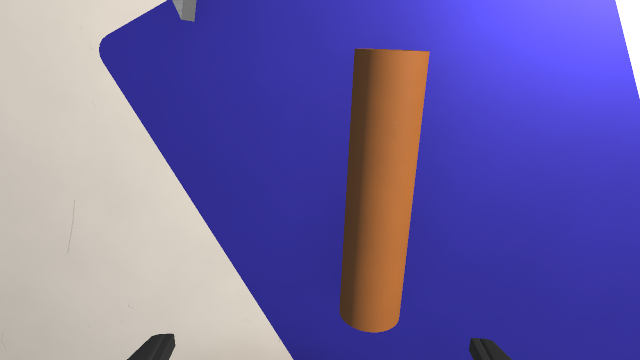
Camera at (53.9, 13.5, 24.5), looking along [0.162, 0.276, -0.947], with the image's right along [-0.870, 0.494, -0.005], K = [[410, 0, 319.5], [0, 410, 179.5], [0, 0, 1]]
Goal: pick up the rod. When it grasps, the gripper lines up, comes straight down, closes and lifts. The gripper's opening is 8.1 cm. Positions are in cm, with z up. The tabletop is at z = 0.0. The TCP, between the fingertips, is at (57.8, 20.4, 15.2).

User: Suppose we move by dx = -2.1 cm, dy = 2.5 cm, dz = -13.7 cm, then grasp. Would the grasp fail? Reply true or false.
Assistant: false

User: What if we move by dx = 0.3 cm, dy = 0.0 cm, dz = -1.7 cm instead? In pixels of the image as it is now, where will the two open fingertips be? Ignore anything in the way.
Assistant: (187, 306) and (443, 310)

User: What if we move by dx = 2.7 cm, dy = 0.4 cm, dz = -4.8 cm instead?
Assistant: (168, 290) and (370, 292)

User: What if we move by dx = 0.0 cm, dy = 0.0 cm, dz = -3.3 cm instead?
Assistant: (207, 274) and (437, 277)

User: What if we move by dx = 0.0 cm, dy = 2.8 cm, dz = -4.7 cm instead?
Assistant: (256, 308) and (456, 311)
